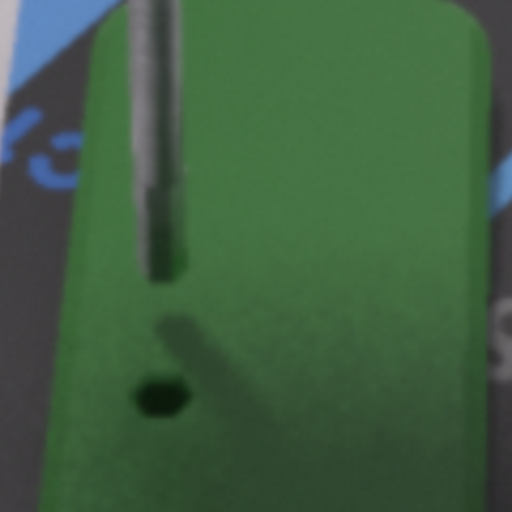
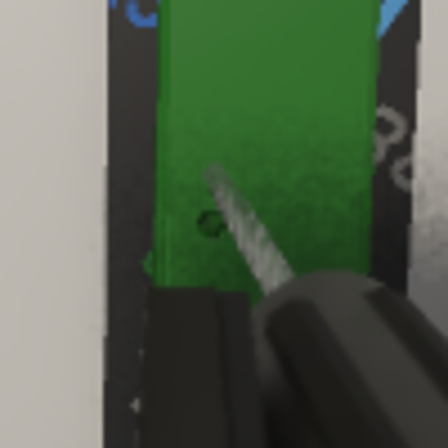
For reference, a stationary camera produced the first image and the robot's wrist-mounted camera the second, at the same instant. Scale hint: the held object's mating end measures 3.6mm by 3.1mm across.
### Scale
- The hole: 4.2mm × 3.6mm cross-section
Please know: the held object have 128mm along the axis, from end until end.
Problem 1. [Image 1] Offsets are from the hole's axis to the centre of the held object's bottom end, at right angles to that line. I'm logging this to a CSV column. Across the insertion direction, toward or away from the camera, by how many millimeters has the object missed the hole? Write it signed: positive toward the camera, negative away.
-8.2
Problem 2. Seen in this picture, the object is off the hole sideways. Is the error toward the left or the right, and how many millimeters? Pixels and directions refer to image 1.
Toward the right, 0.7 mm
